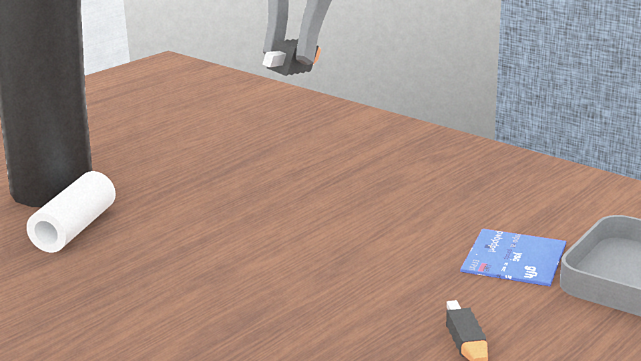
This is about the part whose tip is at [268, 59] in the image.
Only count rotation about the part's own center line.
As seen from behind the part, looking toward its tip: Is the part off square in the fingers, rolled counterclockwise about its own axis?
yes
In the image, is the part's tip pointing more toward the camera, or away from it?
toward
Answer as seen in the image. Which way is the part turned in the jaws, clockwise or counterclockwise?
clockwise
